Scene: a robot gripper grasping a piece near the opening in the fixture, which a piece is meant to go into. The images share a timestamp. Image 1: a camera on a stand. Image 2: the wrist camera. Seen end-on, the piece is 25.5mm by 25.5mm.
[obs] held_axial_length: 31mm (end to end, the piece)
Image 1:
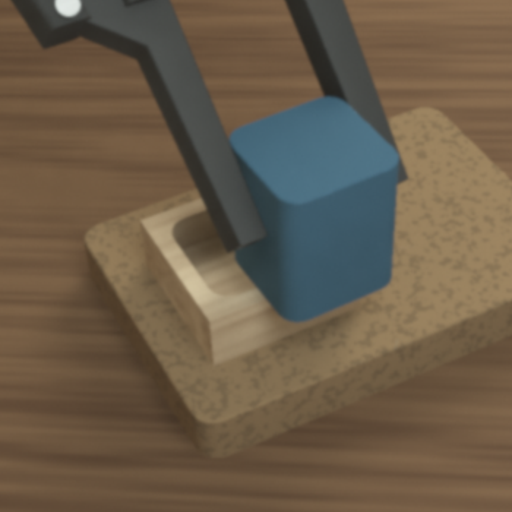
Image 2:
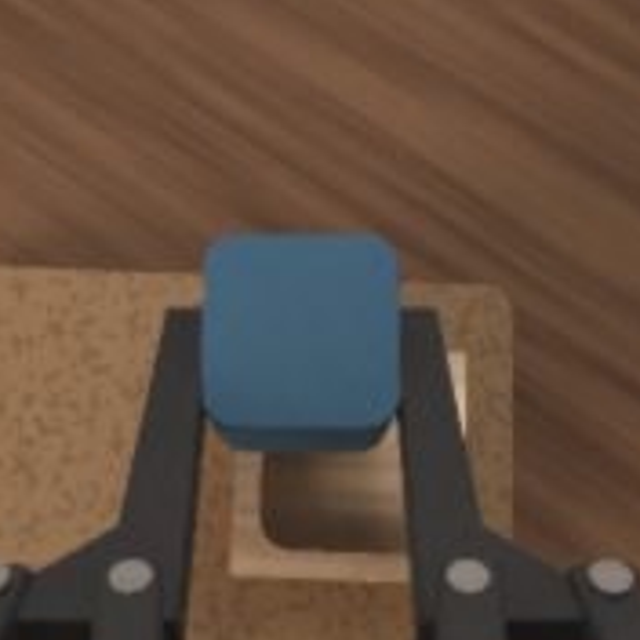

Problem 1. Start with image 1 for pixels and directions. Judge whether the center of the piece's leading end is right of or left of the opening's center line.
Right
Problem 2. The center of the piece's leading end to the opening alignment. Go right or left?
Left
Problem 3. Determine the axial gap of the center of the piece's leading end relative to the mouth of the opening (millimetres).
0.3 mm
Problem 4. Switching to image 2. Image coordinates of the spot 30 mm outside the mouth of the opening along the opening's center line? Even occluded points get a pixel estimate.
[360, 441]
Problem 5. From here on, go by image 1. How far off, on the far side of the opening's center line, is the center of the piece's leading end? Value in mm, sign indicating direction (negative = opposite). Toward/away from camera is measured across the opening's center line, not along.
-9.0
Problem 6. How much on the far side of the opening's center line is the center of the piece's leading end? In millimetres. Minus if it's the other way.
-9.0
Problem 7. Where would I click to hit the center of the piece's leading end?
[312, 267]
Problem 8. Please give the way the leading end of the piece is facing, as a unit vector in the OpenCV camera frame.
[0.05, 0.70, 0.71]
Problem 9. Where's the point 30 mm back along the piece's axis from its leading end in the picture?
[312, 150]
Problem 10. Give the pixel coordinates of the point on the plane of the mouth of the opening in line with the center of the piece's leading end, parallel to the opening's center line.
[312, 268]
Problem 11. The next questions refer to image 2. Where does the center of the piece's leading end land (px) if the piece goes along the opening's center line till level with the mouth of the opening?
[302, 368]
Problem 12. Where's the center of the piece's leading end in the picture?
[302, 367]
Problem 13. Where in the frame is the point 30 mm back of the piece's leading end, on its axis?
[301, 330]
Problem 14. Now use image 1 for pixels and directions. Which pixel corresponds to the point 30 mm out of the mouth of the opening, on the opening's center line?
[240, 126]
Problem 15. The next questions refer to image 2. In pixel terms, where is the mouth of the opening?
[350, 462]
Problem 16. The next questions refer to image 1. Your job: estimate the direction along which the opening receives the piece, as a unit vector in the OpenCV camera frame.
[0.06, 0.70, 0.72]
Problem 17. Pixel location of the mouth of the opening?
[247, 240]
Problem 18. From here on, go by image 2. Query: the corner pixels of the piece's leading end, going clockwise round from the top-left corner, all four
[219, 285], [385, 285], [388, 452], [216, 452]
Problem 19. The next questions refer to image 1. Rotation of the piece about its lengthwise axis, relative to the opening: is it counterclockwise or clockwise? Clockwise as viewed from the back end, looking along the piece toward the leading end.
Counterclockwise
